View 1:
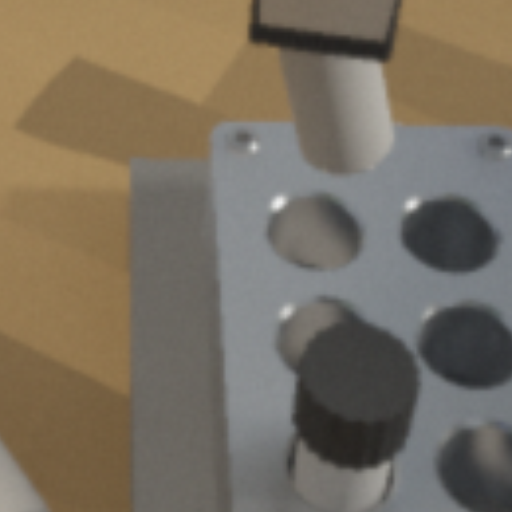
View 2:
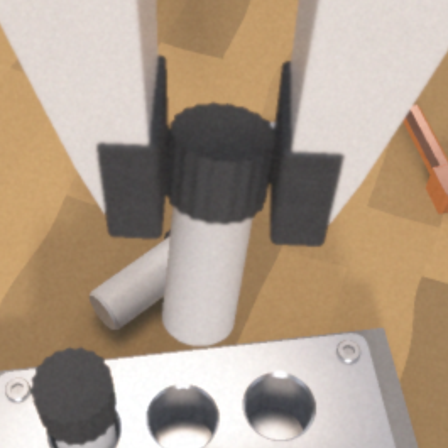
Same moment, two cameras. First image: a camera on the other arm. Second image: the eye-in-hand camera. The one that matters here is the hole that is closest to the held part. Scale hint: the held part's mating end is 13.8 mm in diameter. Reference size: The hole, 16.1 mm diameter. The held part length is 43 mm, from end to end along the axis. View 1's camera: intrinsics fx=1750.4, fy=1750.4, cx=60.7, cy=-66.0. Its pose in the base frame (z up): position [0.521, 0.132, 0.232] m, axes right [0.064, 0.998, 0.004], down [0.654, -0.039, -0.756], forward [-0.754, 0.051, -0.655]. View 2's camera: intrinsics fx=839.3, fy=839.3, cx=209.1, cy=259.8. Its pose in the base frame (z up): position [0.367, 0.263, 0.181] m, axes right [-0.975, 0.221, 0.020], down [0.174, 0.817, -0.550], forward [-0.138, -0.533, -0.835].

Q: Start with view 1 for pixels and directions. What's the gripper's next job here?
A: Swing the held part's top 16° right and 4° to the near side, pivoting on its lower end. Move the held part 1.9 mm right and 3.0 mm to the near side. Then slide it straight in.
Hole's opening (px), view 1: (327, 340)
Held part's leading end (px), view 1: (347, 146)
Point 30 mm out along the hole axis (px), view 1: (348, 220)
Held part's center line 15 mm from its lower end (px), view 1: (331, 68)
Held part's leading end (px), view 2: (197, 322)
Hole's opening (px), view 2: (182, 417)
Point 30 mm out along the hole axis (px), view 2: (181, 359)
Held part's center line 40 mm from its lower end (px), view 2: (221, 149)
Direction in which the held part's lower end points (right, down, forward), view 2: [-0.10, 0.75, 0.66]
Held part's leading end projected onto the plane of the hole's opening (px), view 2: (196, 411)
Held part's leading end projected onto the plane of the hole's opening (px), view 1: (318, 323)
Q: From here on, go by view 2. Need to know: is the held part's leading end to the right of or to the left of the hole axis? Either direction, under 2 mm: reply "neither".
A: Right
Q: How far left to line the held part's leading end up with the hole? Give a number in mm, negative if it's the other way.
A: 3.2
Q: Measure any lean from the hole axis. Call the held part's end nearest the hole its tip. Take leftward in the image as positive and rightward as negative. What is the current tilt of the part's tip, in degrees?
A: 5°
